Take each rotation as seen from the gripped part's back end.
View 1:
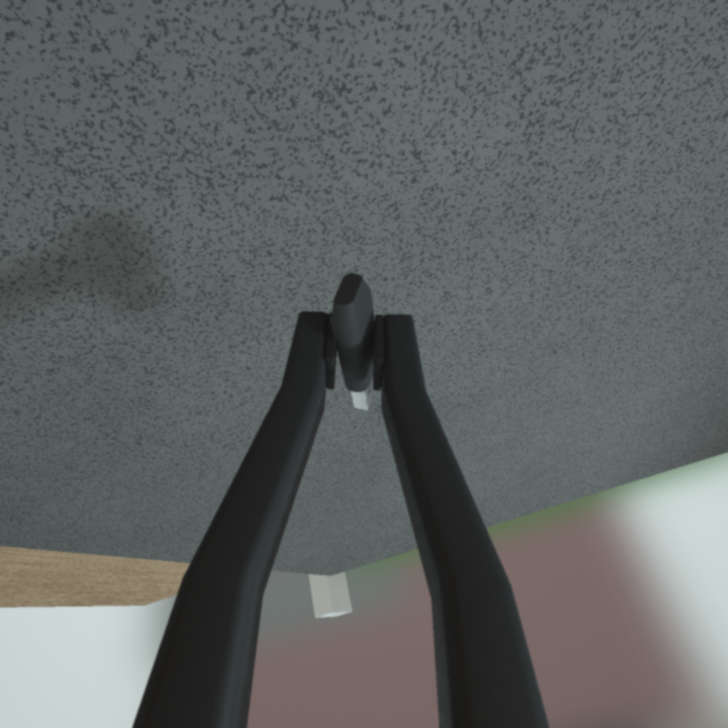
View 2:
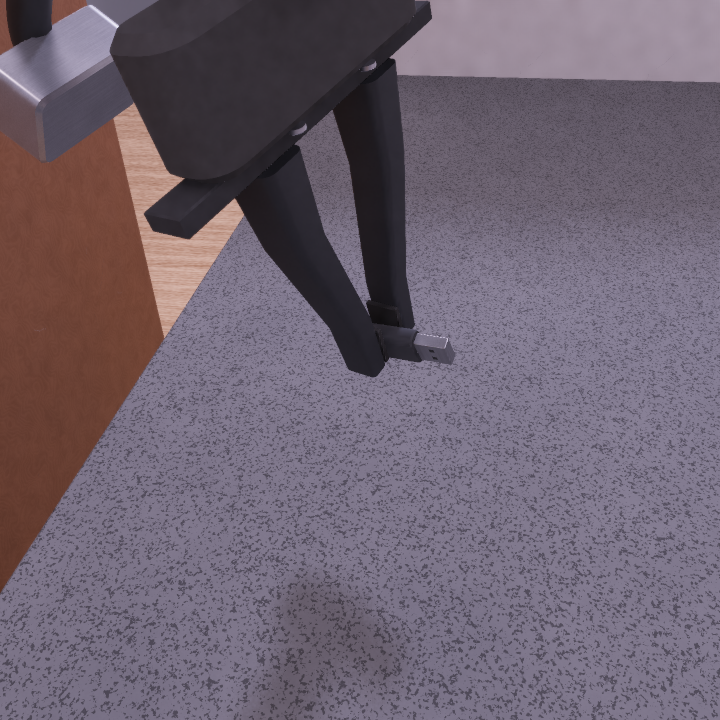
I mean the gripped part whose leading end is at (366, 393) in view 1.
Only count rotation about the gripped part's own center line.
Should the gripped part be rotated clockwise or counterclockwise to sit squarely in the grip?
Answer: Counterclockwise
